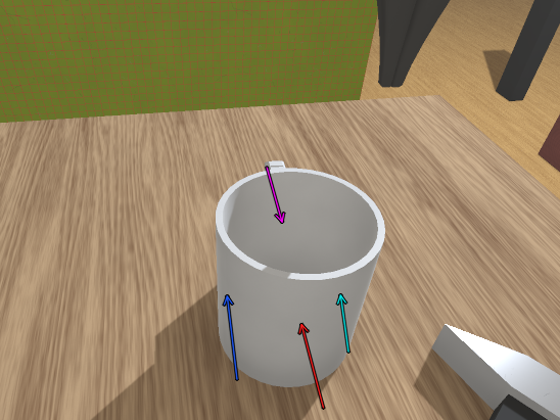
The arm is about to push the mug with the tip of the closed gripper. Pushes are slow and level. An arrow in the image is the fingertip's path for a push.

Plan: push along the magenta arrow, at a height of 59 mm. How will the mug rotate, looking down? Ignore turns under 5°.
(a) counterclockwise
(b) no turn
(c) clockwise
b
